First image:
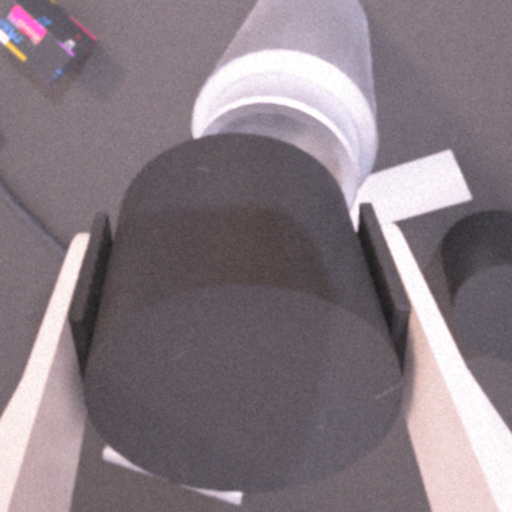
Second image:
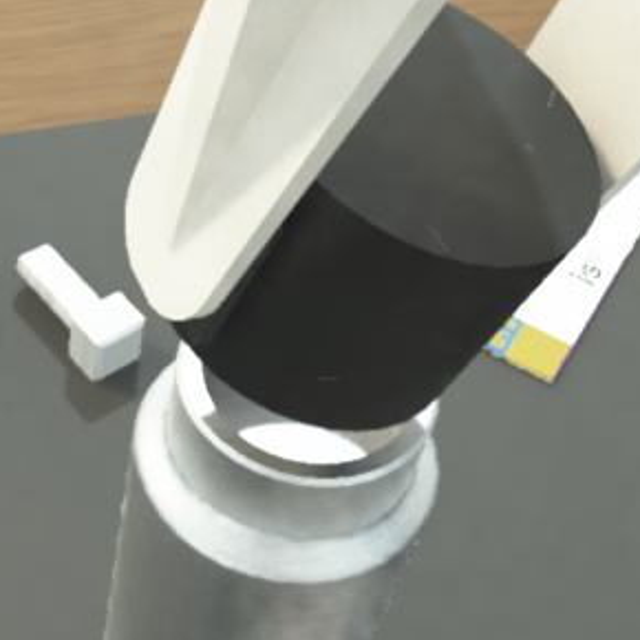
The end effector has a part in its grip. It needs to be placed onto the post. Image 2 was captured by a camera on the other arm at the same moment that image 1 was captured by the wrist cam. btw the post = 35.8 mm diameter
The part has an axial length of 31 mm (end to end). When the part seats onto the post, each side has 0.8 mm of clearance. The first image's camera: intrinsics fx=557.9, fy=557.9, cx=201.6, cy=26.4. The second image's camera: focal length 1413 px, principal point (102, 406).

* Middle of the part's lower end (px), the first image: (233, 227)
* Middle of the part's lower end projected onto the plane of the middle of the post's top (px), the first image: (250, 174)
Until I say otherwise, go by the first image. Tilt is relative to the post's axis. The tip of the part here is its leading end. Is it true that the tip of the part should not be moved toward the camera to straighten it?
Yes
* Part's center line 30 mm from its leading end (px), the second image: (425, 120)
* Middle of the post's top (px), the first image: (271, 176)
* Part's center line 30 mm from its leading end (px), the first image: (241, 392)
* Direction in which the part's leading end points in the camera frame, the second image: [-0.32, 0.55, 0.77]
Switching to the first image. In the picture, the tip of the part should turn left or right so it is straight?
right
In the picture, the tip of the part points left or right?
left
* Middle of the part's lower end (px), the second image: (304, 290)
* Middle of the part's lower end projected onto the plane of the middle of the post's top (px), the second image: (279, 381)
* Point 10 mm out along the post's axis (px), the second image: (322, 325)
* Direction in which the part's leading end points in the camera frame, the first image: [0.01, -0.40, 0.91]
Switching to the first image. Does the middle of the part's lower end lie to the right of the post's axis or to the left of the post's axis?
Left
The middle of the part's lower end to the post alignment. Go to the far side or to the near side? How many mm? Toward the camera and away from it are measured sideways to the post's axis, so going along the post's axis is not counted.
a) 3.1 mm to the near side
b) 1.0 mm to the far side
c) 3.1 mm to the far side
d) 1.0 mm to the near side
d
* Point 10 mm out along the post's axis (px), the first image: (264, 204)
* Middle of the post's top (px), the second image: (308, 373)
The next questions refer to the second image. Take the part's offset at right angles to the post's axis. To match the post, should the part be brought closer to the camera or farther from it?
Farther
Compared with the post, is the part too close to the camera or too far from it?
Too close
